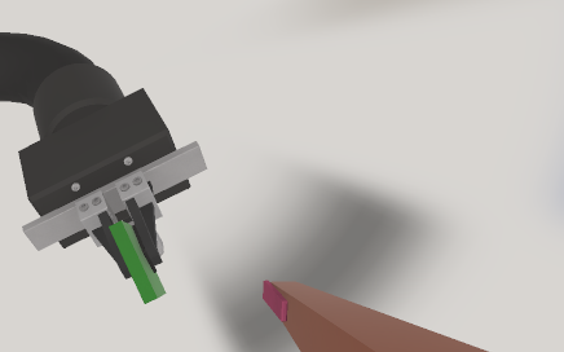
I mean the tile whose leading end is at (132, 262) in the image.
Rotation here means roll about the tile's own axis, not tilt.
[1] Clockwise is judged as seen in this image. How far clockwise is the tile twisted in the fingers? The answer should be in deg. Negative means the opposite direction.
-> 0
